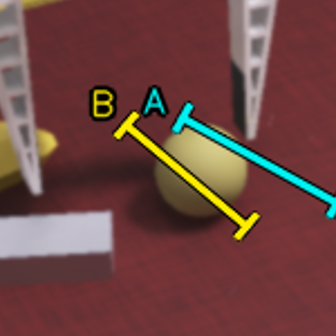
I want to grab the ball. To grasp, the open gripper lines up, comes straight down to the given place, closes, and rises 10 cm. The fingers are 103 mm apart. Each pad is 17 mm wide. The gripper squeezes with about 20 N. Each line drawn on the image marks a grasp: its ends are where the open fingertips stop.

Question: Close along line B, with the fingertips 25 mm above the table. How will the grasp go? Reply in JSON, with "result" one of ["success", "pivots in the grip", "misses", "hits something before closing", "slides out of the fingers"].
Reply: {"result": "success"}
